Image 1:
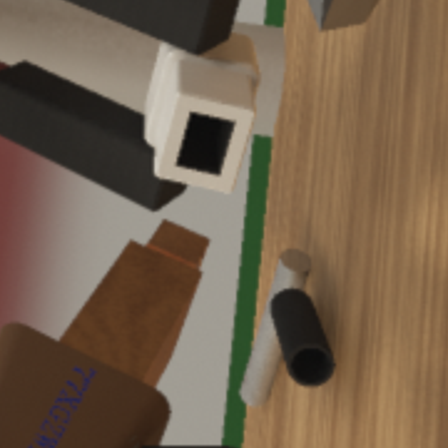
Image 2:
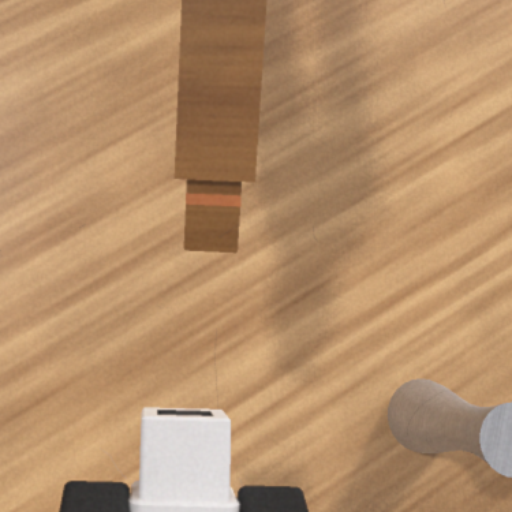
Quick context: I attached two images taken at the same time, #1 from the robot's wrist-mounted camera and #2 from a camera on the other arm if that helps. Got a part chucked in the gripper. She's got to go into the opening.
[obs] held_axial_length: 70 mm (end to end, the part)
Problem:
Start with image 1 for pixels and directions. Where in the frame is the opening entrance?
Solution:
(205, 143)

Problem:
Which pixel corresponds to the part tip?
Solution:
(178, 255)

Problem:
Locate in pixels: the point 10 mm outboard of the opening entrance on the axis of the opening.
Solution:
(207, 175)

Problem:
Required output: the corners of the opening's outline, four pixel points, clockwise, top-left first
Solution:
(190, 110), (236, 121), (220, 176), (174, 166)

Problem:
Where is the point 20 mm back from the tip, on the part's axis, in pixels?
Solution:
(129, 333)

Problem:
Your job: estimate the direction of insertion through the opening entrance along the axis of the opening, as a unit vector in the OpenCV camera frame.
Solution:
[0.14, -0.35, 0.93]

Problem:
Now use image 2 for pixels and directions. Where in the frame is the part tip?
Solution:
(210, 248)

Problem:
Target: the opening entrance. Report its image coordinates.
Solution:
(184, 412)

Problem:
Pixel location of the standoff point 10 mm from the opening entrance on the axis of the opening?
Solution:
(185, 352)

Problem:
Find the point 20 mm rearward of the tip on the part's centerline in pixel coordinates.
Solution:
(216, 126)

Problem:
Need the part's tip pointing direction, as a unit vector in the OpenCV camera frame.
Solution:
[-0.04, 0.98, 0.18]

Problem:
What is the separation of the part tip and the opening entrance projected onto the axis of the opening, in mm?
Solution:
27.5 mm

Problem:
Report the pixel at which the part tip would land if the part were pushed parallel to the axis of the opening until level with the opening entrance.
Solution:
(206, 416)

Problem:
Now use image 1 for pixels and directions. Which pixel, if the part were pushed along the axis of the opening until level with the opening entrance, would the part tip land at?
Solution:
(175, 158)

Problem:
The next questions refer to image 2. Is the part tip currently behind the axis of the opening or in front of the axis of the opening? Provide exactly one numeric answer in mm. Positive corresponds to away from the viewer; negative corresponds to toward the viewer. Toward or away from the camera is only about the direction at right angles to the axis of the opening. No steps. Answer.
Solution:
-3.4

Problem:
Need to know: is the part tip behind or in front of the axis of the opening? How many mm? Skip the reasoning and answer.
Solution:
in front, 3.4 mm

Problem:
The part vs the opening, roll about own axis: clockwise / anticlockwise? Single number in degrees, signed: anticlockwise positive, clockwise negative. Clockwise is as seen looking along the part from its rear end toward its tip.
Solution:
-3

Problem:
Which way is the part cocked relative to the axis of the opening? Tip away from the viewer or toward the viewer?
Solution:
away

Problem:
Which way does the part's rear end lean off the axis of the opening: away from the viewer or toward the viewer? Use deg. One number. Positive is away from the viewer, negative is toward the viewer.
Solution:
-17

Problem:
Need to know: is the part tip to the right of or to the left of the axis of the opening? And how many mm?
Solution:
right, 3.7 mm

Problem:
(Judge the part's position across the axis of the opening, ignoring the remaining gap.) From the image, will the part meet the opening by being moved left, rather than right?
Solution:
Yes
